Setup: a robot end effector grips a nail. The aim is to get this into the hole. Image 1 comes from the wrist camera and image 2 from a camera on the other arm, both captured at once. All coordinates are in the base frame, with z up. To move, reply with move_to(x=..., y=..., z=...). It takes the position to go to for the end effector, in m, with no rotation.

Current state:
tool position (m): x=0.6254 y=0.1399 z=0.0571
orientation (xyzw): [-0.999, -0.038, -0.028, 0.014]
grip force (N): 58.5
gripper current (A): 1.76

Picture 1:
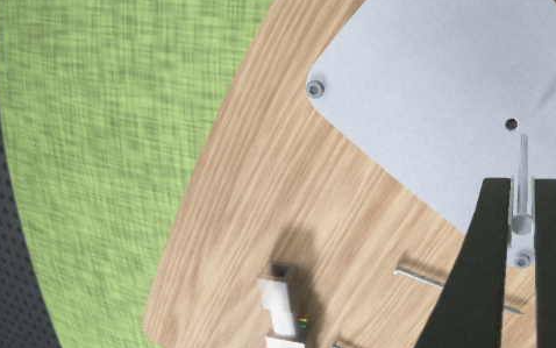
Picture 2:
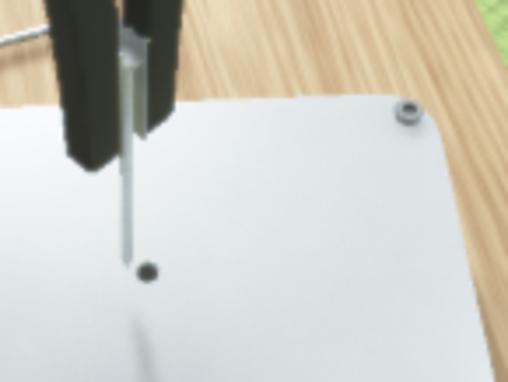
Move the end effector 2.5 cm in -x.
move_to(x=0.6004, y=0.1399, z=0.0571)
